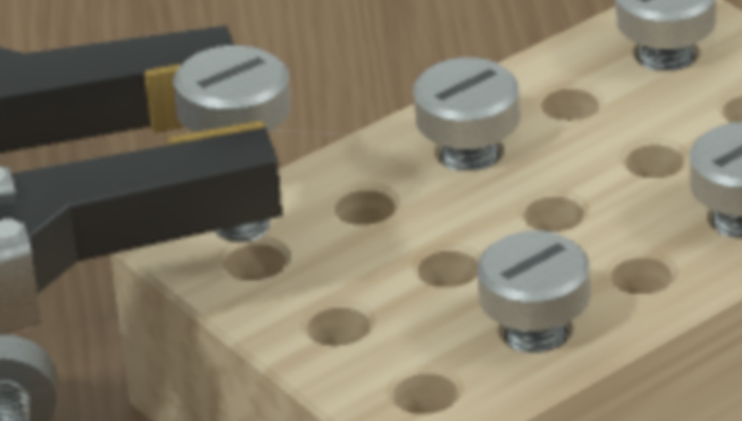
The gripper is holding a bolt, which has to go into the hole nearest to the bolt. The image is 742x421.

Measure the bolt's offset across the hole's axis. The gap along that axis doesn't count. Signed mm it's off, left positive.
1.7 mm

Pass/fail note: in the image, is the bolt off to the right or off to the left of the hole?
Off to the left

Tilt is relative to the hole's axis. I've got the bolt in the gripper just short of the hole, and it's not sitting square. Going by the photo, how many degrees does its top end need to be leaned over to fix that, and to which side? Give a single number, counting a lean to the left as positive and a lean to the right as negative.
2°

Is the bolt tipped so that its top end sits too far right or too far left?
right

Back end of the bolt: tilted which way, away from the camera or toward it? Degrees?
Away from the camera, 3°

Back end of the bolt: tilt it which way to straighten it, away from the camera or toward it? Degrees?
Toward the camera, 3°
